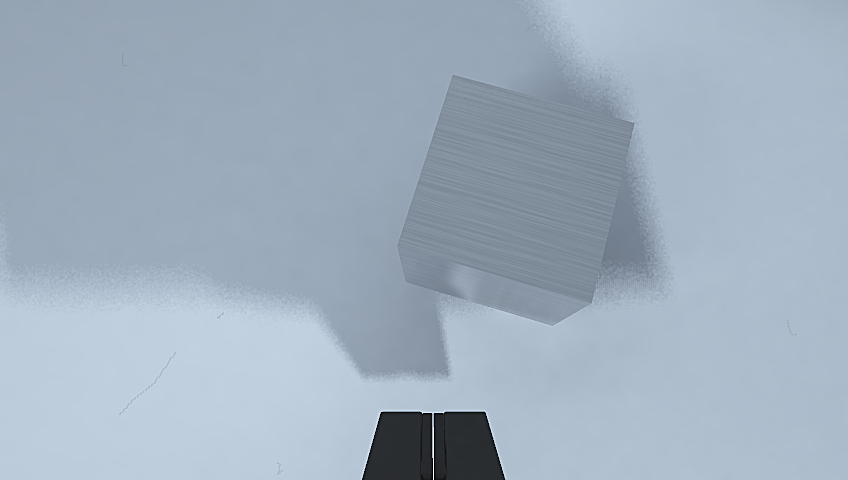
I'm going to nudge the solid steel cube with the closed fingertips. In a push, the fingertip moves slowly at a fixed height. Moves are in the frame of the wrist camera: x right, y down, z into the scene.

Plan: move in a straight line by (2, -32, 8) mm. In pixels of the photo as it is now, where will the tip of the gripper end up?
(441, 251)

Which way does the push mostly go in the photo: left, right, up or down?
up

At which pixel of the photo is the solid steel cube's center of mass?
(507, 211)

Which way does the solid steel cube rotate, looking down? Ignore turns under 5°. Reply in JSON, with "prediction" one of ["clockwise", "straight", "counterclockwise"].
{"prediction": "clockwise"}

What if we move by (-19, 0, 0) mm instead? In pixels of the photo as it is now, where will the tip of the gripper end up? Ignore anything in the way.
(317, 444)
